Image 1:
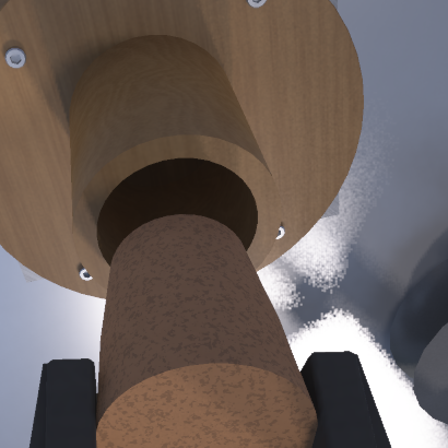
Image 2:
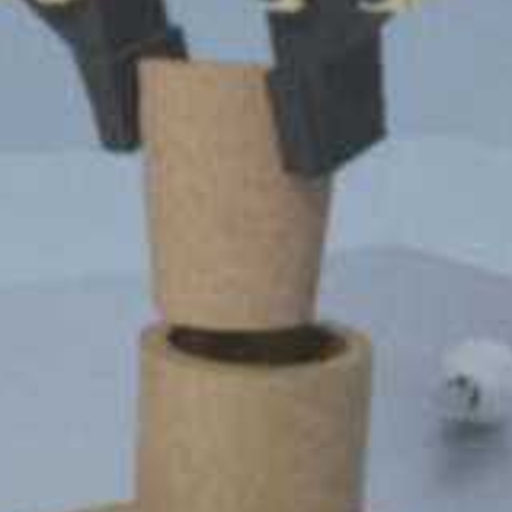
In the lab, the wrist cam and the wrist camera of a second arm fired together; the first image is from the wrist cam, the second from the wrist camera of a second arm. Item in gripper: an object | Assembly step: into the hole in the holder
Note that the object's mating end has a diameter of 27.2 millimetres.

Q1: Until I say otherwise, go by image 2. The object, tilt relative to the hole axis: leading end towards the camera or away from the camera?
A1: Towards
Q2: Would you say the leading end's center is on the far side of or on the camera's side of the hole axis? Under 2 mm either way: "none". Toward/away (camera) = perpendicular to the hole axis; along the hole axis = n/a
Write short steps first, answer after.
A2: Image 2: leading end at (234, 312), hole at (257, 340)
Image 1: leading end at (178, 272), hole at (177, 229)
Let g be the gap along the axis, d the offset away from image 2's camera, and s the offset to the right in image 2
s ≈ -3.6 mm
In image 2 it looks 4.0 mm out along the axis: 0.96 g + 0.27 d = 4.0
In image 1 it looks 7.2 mm out along the axis: 0.6 g - 0.71 d - 0.37 s = 7.2
Solving: g = 5.2 mm, d = -3.8 mm
Answer: Camera's side
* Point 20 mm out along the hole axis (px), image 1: (195, 308)
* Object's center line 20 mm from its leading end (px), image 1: (191, 355)
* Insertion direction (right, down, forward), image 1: [-0.06, -0.66, 0.75]
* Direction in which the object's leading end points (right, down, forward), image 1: [-0.02, -0.64, 0.77]
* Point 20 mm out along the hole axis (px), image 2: (263, 209)
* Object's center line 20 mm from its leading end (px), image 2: (238, 176)
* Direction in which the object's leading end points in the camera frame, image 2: [-0.05, 0.98, 0.21]
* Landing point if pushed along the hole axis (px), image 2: (232, 346)
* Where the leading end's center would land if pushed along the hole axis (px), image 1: (174, 253)
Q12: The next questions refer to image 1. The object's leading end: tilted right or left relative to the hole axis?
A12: Right
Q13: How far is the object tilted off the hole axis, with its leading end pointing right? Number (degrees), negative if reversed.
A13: +2
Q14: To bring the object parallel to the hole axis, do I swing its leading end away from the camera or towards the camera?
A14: Towards
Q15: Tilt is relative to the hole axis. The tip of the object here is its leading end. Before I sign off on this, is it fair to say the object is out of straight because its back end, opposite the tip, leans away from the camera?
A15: No
